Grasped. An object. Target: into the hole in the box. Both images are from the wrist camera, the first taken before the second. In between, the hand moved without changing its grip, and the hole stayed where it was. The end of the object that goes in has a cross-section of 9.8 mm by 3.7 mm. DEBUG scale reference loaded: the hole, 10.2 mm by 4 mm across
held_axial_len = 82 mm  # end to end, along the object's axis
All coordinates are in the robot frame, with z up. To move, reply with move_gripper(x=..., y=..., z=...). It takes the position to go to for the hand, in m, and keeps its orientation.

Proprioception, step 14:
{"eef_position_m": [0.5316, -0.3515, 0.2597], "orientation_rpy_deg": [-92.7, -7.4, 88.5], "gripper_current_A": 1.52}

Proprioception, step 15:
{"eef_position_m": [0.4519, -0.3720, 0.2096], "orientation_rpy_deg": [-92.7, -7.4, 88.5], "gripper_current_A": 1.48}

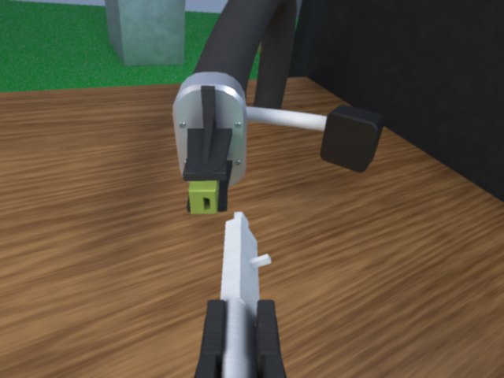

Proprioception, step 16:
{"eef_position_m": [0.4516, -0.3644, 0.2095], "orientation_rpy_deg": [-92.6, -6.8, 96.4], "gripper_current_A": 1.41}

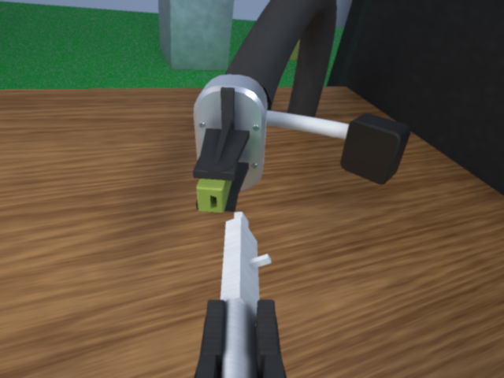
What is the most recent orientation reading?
[-92.6, -6.8, 96.4]
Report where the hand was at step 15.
[0.4519, -0.3720, 0.2096]
